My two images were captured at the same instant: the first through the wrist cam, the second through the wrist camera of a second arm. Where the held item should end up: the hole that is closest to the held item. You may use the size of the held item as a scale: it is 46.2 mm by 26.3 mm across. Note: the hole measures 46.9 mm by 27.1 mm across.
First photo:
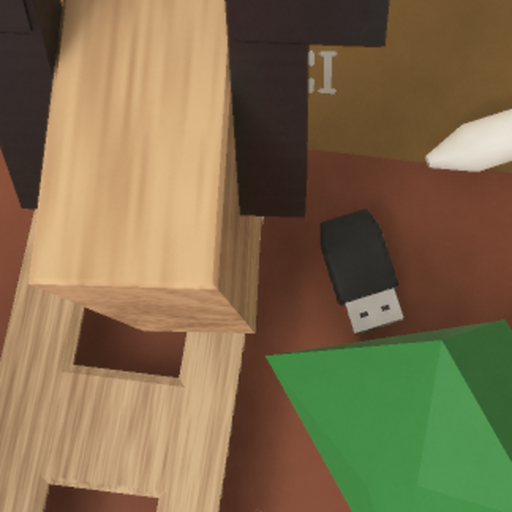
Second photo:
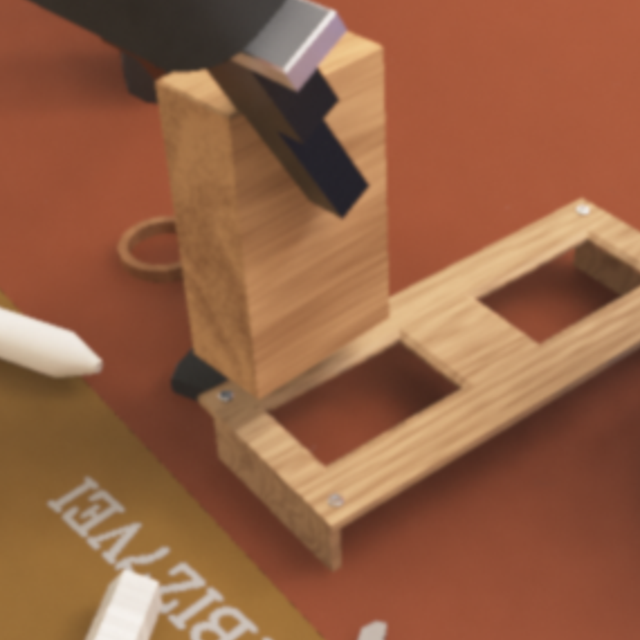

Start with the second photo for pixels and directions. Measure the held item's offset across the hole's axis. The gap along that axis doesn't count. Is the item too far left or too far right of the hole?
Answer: left
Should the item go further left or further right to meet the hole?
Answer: right
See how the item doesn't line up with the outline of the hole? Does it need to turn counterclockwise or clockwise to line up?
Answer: clockwise
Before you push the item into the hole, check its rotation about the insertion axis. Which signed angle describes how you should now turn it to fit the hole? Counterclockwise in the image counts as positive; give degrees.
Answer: -6°
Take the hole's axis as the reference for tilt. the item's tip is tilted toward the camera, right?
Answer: yes
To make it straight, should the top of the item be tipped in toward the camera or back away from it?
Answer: It should be tipped 2 degrees in toward the camera.
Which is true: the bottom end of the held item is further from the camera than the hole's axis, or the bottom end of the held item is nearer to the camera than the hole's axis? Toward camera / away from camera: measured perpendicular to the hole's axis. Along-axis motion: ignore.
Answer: further
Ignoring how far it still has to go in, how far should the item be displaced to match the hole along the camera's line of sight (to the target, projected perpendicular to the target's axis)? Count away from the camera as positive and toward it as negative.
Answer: -8.1 mm
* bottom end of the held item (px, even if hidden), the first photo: (205, 235)
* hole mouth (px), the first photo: (141, 277)
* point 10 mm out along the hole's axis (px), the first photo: (132, 271)
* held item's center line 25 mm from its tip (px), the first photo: (191, 212)
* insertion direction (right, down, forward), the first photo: [-0.01, 0.27, 0.96]
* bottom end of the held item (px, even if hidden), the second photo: (293, 337)
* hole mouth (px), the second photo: (364, 395)
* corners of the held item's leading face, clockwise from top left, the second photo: (198, 355), (323, 282), (385, 320), (259, 399)
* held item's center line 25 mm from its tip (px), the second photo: (286, 261)
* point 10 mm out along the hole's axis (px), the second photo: (363, 367)
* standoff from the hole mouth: 0.0146 m
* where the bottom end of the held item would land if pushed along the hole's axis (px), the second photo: (295, 378)
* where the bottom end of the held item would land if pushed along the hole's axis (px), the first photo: (214, 247)
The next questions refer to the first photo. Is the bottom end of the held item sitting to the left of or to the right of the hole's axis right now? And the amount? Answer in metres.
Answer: 0.0183 m right
